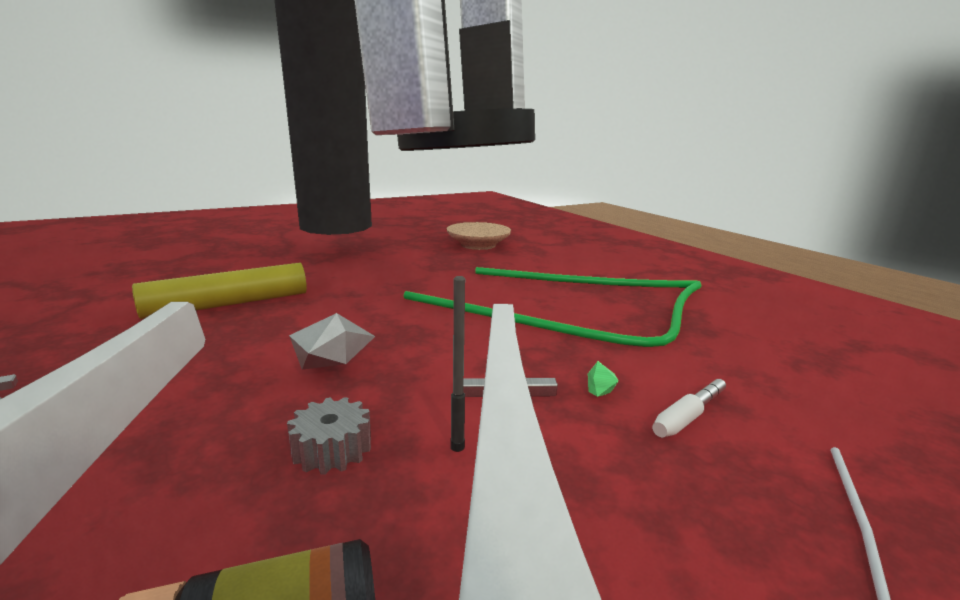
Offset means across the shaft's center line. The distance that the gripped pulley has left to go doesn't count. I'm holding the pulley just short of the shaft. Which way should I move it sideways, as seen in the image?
Left.
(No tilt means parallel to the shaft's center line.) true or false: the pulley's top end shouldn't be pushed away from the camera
true
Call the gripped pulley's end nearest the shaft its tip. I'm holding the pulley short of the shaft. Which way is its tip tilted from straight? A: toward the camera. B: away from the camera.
A
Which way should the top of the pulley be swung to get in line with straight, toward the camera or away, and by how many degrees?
Toward the camera, 3°
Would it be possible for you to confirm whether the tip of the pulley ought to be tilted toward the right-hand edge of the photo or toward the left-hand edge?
It ought to be tilted toward the left-hand edge.
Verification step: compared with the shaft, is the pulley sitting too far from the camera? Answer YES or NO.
YES
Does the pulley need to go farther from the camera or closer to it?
Closer to the camera, by 2.0 mm.
